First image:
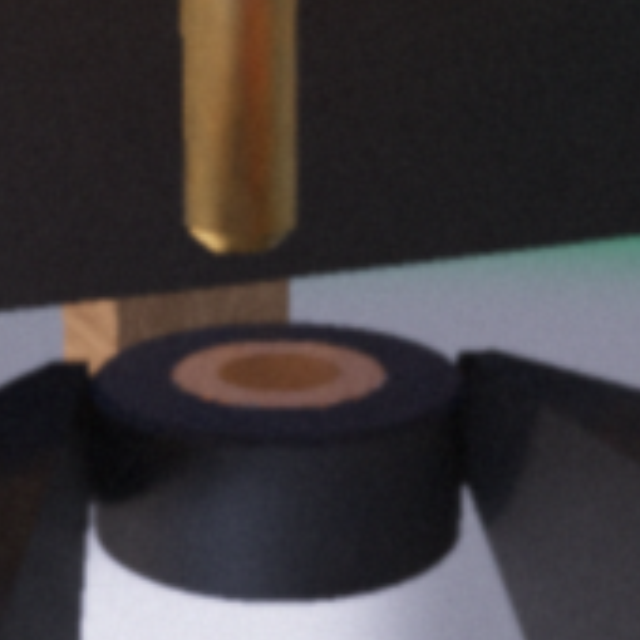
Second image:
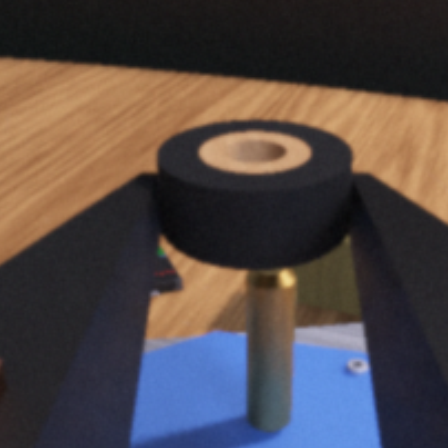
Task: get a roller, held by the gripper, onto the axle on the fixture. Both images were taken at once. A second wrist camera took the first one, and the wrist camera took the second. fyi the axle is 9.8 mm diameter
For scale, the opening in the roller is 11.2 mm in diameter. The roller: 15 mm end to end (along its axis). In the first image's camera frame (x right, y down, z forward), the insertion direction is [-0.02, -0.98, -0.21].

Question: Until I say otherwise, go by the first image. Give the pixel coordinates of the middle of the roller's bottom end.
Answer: [278, 371]
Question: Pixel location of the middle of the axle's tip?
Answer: [241, 245]
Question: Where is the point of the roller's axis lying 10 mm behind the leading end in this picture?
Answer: [278, 474]
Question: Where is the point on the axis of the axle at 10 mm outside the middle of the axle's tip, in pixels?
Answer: [242, 351]
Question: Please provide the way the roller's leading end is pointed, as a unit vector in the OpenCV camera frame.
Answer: [-0.02, -0.98, -0.21]
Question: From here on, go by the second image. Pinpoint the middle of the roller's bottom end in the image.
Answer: [255, 226]
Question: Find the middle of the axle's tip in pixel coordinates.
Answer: [270, 267]
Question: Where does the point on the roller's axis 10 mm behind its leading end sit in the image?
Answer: [255, 175]
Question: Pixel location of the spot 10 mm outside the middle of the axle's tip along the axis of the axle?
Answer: [271, 220]
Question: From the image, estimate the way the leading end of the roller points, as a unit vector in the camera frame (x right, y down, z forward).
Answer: [0.00, 0.90, 0.43]
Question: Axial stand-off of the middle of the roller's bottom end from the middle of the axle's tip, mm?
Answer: 10.8 mm
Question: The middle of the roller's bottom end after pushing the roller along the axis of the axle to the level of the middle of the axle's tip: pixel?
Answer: [255, 277]
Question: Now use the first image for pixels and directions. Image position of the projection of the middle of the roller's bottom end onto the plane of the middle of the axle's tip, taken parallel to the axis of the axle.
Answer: [279, 254]
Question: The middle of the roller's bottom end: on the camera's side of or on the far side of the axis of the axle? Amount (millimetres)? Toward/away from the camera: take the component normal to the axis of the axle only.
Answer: camera's side, 3.7 mm
